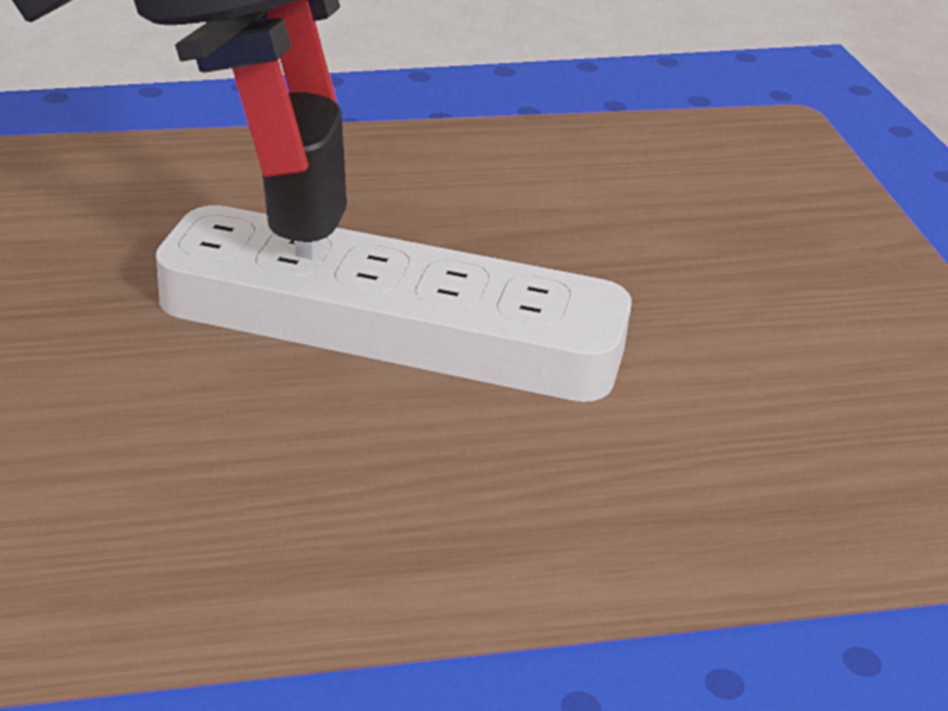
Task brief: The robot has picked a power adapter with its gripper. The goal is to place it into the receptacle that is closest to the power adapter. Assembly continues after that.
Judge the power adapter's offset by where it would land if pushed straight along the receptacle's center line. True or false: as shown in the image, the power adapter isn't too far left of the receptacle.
True

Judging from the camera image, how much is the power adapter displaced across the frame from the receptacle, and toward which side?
6.0 mm toward the right

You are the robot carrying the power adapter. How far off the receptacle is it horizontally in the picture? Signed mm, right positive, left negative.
+6.0 mm

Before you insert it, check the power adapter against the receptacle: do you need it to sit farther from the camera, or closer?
Closer

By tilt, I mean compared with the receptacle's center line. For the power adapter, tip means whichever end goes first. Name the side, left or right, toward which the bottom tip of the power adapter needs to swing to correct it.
left

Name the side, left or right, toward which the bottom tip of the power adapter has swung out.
right

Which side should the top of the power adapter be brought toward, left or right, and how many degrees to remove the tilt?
Right, 4°

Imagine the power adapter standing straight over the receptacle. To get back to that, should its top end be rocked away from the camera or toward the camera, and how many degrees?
Away from the camera, 11 degrees.
